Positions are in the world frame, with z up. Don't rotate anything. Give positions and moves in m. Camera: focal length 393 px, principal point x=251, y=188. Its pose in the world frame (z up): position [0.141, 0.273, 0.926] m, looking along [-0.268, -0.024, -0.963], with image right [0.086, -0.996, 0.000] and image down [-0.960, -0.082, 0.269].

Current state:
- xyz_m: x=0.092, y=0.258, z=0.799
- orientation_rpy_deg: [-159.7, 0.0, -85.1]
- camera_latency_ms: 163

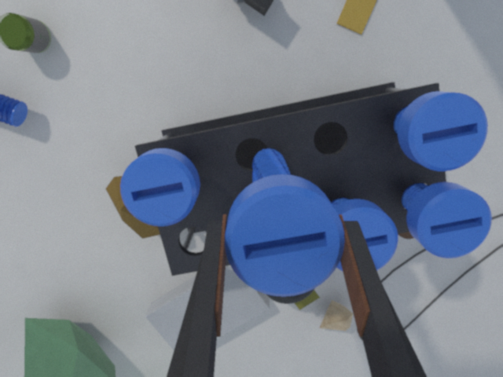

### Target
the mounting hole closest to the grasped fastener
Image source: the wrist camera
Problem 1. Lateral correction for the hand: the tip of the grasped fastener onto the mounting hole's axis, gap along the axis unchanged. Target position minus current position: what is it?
x=0.005, y=0.011, z=0.000
